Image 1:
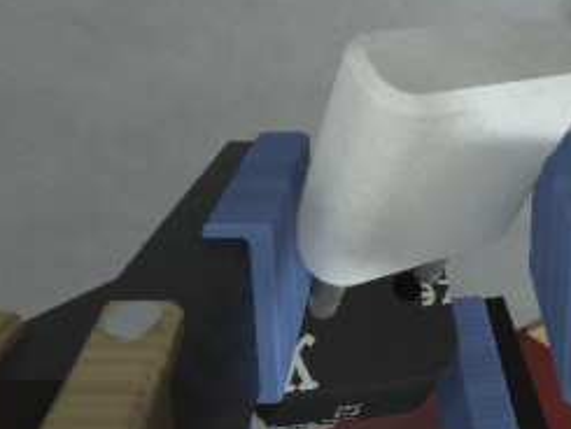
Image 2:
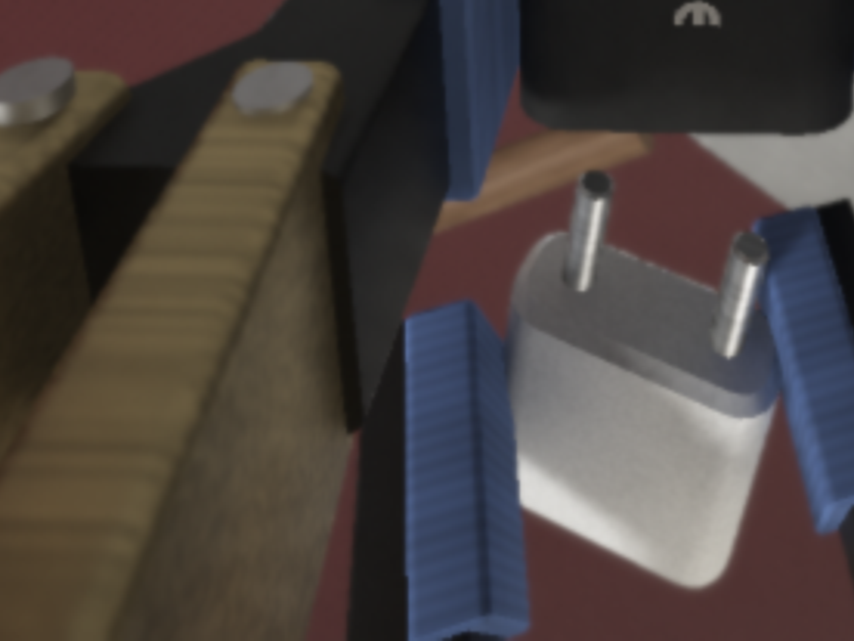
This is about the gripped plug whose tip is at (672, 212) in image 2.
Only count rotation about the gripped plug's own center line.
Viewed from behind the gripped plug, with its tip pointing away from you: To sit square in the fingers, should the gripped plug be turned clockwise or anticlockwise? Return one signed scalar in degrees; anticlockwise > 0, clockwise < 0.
-29
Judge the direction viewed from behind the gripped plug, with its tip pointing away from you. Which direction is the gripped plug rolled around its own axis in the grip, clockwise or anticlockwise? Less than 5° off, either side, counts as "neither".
Anticlockwise
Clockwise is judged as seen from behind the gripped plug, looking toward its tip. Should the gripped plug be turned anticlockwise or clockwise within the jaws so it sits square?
Clockwise
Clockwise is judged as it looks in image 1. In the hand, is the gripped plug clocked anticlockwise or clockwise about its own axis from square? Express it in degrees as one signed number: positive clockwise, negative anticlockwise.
-29
